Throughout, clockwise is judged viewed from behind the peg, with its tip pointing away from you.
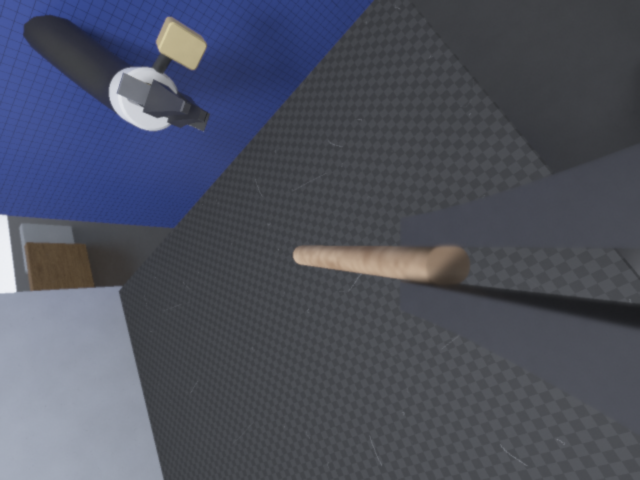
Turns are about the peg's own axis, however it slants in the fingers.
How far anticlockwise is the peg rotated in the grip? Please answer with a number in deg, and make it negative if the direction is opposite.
0.5
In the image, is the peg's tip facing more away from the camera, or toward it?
away
